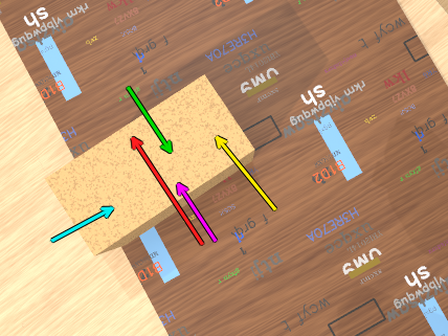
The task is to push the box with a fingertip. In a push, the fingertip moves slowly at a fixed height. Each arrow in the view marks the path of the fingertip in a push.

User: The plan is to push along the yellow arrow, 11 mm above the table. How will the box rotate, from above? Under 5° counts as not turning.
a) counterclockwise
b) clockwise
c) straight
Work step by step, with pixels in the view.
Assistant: The push goes from (274, 209) to (217, 137).
In the view, it goes mostly up.
The center of mass is at (160, 168). Projected to the push's height, it's at (167, 171).
The push's line passes right of the center of mass.
Pushing up, right of the center of mass, turns it counterclockwise.
Answer: a
